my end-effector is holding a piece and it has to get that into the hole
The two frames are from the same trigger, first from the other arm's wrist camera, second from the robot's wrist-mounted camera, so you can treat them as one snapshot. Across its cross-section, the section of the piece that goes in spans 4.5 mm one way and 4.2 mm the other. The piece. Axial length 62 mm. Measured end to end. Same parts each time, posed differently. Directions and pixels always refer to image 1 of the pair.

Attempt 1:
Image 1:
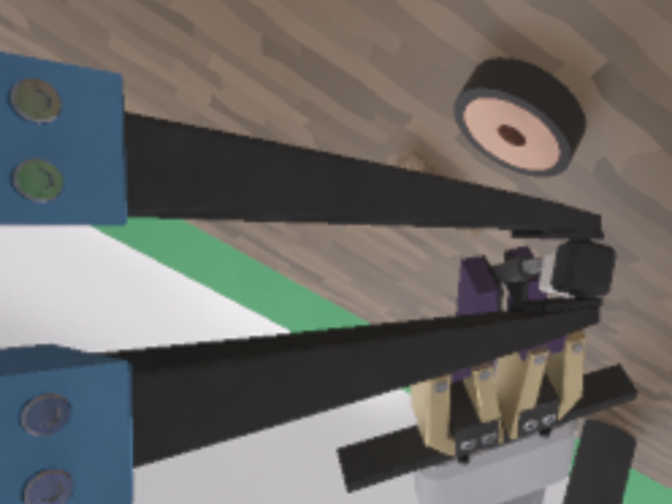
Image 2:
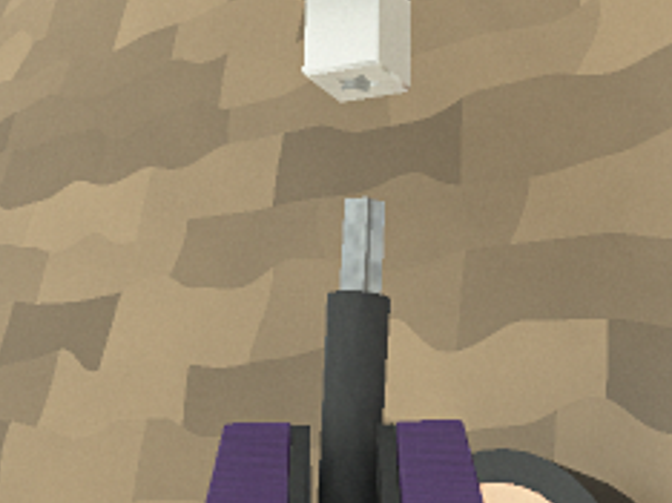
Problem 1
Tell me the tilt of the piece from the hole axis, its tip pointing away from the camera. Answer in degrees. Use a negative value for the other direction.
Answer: 2
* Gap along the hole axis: 12 mm

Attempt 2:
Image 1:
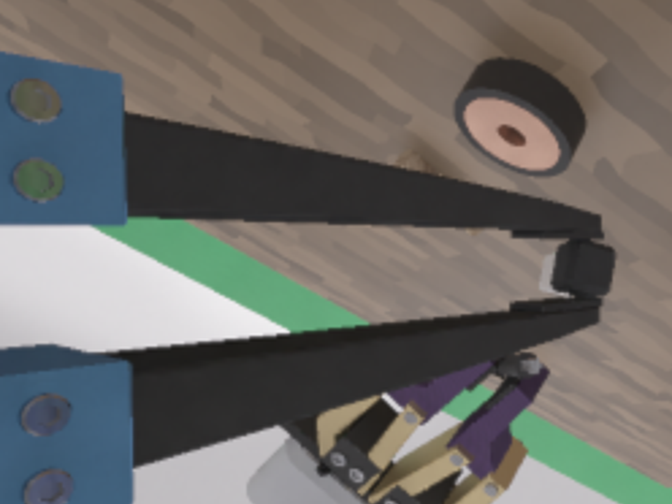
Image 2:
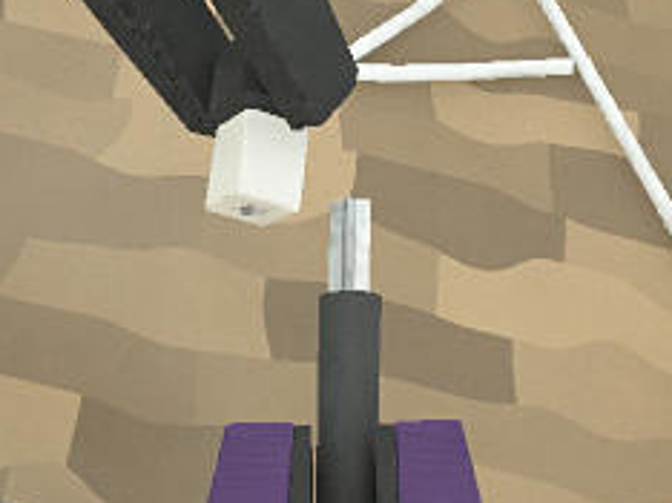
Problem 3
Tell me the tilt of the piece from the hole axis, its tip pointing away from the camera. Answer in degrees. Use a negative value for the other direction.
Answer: -5
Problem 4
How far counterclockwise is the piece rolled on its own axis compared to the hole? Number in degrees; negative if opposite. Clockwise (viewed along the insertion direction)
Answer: 10
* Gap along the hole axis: 5 mm
